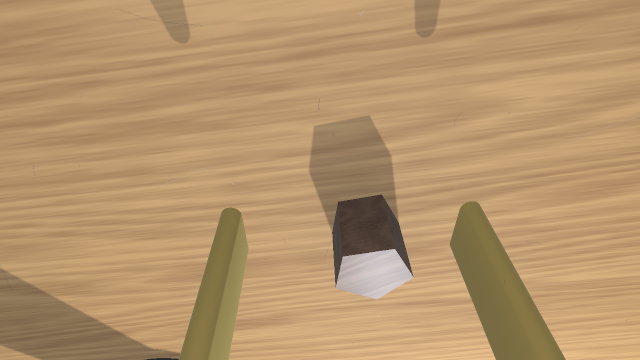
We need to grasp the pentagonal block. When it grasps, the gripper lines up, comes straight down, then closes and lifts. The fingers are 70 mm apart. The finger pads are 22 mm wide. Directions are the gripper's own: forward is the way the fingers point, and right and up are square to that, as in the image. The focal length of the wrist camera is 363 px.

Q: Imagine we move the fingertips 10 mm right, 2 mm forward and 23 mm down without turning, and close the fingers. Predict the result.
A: The fingers miss it, and close on air.

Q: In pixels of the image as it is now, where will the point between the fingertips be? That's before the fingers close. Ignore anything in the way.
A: (374, 267)

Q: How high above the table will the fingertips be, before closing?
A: 43 mm

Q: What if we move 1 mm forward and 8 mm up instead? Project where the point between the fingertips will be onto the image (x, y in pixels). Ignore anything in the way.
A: (350, 207)

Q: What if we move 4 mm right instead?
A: (361, 228)

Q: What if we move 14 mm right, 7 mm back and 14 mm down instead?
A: (391, 270)

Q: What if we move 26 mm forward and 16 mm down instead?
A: (343, 211)

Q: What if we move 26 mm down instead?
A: (347, 276)

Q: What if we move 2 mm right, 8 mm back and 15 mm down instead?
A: (357, 275)

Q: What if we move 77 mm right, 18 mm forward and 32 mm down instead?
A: (521, 246)
